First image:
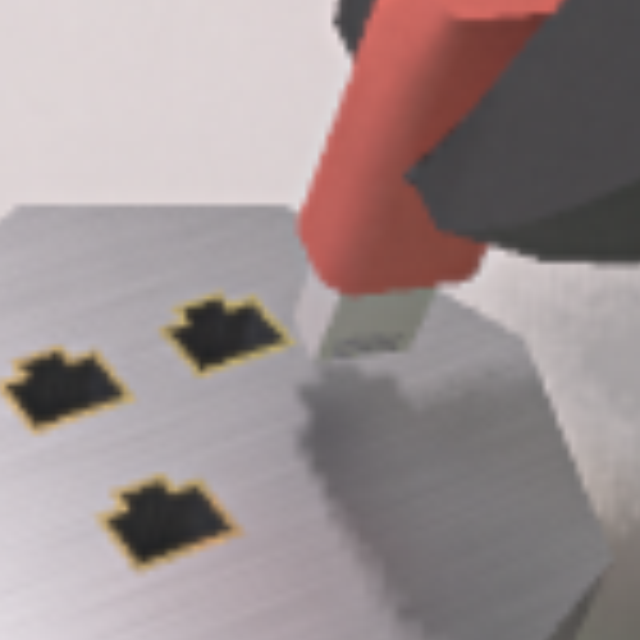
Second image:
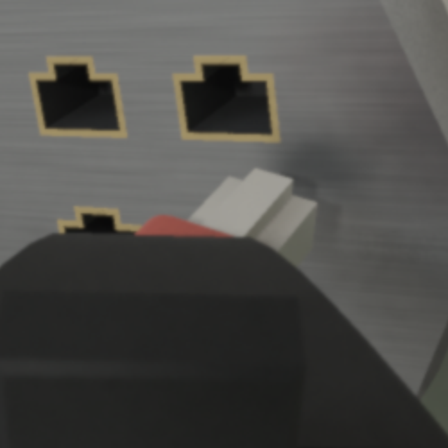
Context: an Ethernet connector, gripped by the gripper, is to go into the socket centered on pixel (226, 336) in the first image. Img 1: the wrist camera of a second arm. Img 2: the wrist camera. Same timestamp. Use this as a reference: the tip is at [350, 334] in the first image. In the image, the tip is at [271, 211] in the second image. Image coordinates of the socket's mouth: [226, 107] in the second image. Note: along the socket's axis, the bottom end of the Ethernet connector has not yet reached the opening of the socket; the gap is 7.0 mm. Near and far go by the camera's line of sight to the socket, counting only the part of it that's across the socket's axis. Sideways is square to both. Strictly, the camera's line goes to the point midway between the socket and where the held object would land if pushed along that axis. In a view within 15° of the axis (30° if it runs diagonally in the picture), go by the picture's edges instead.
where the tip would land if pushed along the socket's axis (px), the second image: [293, 189]
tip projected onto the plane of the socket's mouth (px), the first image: [337, 377]
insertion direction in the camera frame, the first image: [-0.06, 0.71, 0.70]
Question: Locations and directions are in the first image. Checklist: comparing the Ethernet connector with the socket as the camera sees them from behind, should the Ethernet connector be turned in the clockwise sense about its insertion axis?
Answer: No
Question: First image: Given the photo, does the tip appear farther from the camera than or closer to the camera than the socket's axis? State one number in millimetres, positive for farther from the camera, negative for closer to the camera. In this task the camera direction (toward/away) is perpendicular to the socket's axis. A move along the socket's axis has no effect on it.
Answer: -1.7
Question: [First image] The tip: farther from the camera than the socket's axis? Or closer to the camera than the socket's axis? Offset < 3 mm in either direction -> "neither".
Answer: neither
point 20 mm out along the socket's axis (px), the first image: [260, 208]
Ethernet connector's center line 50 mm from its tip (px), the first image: [483, 11]
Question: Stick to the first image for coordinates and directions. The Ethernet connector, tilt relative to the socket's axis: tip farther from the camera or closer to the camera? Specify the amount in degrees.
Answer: farther, 5.5 degrees
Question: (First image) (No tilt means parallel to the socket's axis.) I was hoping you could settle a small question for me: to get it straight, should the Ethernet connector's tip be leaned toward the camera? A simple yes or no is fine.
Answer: Yes
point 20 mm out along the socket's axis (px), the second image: [151, 164]
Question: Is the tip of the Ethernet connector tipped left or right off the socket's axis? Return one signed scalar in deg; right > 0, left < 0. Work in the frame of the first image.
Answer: -3.0
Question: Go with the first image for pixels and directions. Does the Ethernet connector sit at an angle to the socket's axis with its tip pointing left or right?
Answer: left
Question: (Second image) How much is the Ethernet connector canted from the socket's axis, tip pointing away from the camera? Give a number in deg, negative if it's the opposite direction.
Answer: -5.1
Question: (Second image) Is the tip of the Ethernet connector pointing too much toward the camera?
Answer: Yes
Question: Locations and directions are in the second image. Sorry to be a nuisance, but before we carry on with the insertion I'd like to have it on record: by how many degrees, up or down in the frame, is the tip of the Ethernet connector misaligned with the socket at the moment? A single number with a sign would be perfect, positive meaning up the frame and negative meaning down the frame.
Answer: +3.5°
